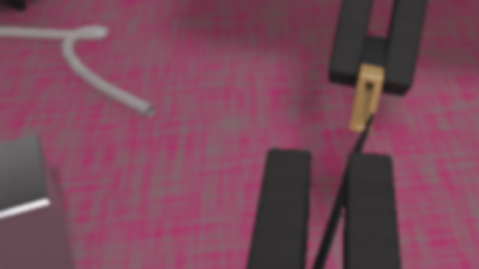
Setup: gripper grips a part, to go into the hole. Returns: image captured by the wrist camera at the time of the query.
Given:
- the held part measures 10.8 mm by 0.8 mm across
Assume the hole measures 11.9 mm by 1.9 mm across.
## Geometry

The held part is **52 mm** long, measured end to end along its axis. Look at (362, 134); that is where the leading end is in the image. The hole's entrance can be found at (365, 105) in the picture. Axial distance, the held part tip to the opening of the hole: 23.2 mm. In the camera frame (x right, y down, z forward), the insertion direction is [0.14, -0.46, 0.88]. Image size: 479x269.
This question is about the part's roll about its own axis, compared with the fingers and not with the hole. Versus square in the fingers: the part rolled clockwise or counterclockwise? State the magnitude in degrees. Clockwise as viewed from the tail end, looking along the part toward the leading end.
clockwise, 20.0 deg
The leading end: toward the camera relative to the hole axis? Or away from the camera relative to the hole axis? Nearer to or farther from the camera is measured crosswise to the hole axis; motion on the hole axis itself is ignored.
toward
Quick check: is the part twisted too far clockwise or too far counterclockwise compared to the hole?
clockwise
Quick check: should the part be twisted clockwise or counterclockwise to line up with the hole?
counterclockwise
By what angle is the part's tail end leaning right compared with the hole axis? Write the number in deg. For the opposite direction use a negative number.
-5.1
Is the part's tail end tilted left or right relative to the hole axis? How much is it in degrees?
left, 5.1 deg
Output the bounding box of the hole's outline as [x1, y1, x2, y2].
[356, 81, 374, 127]
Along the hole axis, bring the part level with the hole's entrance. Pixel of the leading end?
(369, 81)
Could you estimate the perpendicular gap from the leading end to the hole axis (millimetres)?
6.1 mm
